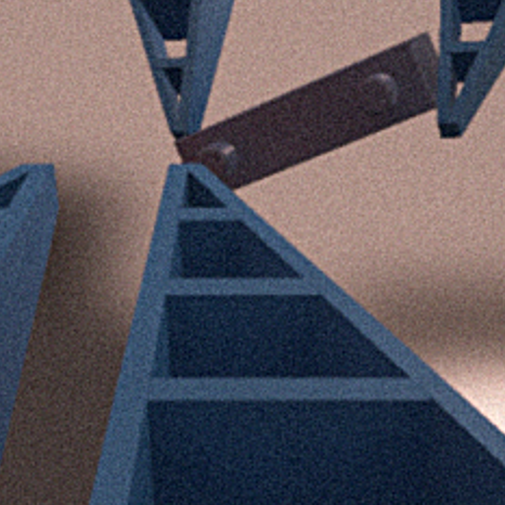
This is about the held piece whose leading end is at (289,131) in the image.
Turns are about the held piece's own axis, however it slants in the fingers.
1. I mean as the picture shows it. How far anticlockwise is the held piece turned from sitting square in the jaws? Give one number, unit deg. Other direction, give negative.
+20.3
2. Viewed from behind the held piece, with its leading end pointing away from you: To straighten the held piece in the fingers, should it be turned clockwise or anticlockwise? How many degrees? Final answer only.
anticlockwise, 20.3 degrees
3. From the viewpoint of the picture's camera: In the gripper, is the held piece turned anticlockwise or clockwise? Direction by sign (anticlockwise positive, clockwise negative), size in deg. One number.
+20.3
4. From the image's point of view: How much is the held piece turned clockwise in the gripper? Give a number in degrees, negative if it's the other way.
-20.3
